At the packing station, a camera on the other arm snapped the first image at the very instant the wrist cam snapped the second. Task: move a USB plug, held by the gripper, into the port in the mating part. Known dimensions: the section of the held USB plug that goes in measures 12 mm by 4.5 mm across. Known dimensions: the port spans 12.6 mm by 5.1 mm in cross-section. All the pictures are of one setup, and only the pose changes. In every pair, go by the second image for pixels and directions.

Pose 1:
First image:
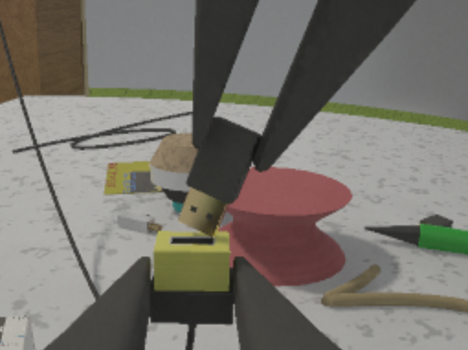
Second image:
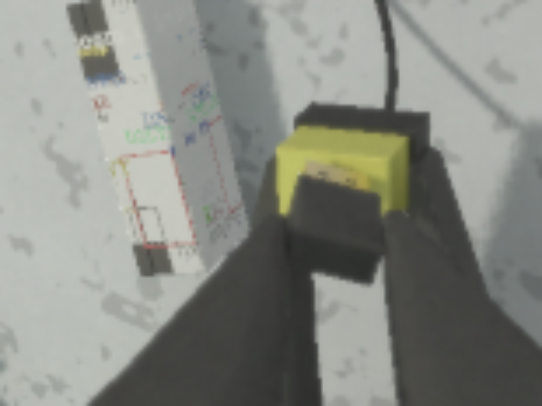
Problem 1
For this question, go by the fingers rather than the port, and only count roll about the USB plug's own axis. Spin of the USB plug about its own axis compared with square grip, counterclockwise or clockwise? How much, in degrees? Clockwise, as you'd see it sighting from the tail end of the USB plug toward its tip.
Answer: clockwise, 17°
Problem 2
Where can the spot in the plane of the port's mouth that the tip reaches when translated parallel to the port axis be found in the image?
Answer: (338, 172)

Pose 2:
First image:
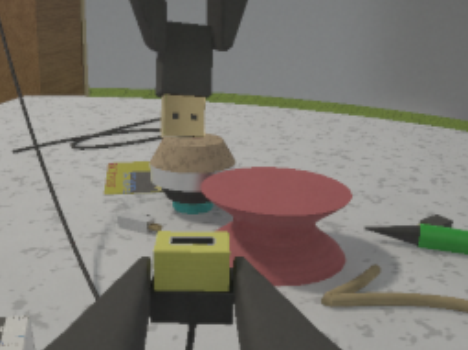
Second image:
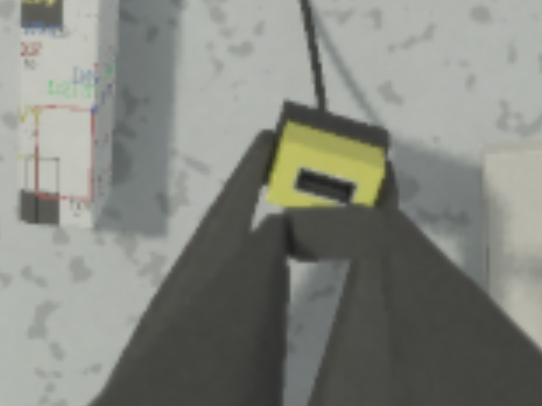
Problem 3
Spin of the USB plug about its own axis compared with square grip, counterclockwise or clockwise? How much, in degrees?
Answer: counterclockwise, 1°
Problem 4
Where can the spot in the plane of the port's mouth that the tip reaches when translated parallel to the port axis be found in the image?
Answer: (317, 165)

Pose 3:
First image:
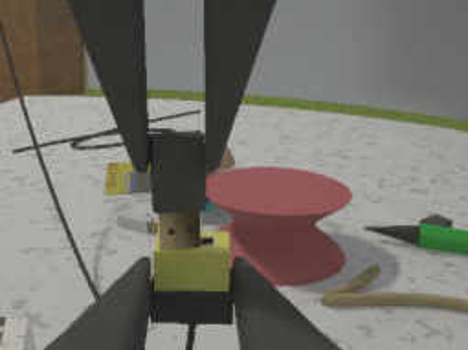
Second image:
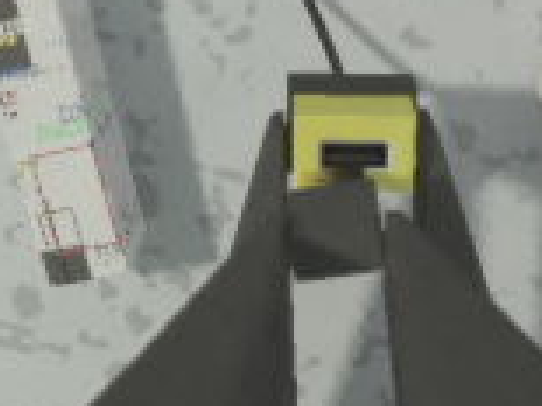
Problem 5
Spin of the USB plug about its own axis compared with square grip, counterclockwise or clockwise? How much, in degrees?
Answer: counterclockwise, 8°
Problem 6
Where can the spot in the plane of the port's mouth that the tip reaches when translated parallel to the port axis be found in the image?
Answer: (334, 177)
